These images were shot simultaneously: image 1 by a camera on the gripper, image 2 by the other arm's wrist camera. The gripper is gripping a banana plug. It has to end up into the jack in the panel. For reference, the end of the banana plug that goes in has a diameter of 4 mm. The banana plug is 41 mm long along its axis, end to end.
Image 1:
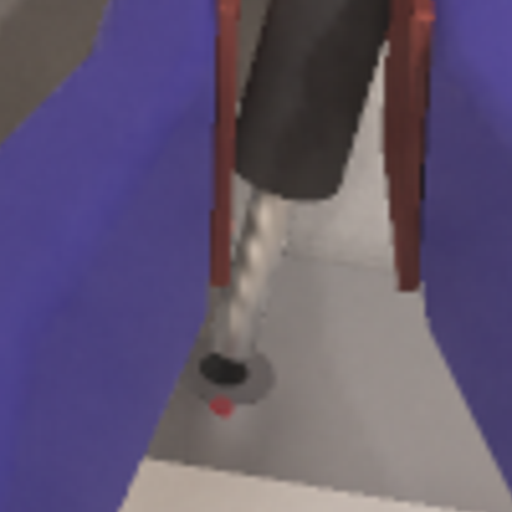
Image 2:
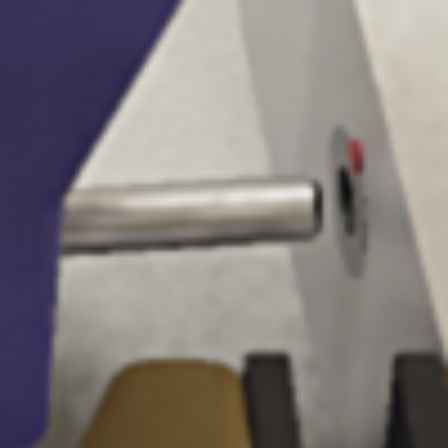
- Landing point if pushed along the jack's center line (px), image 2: (345, 204)
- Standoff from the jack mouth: 1.5 mm
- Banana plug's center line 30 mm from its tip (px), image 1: (321, 40)
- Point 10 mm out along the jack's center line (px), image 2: (179, 221)
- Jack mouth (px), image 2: (347, 201)
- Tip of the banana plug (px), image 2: (319, 207)
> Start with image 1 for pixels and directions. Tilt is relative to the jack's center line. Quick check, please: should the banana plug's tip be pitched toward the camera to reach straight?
No
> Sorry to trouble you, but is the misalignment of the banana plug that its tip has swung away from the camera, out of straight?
No
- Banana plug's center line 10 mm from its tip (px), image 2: (150, 217)
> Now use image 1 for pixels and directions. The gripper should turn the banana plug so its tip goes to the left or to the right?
So the tip goes to the right.
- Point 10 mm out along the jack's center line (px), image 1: (244, 269)
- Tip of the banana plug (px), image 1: (229, 351)
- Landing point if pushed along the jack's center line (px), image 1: (226, 366)
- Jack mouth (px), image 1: (223, 370)
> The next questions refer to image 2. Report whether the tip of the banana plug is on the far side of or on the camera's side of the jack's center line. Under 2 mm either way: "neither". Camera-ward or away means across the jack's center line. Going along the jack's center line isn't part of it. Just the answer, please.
neither
